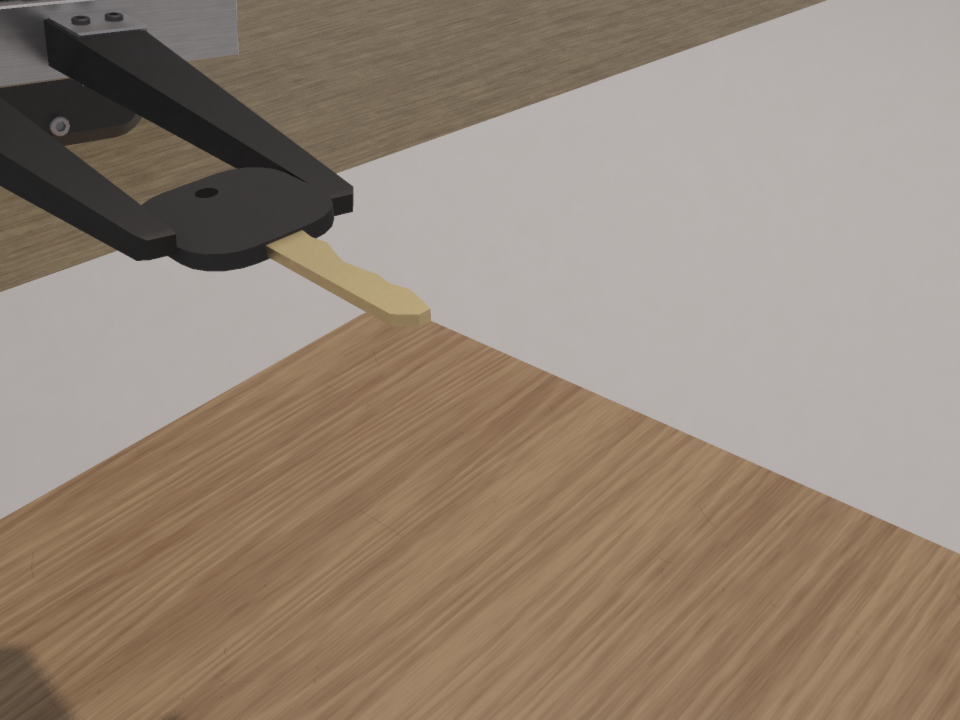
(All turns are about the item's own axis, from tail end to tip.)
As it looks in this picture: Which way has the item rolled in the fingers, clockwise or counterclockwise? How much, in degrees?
7° counterclockwise
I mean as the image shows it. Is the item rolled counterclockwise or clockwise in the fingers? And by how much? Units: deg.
7° counterclockwise
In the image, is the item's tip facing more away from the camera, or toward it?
toward
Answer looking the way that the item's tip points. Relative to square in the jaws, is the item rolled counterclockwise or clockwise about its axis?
clockwise
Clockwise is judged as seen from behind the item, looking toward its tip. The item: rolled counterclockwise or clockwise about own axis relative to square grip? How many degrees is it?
7° clockwise
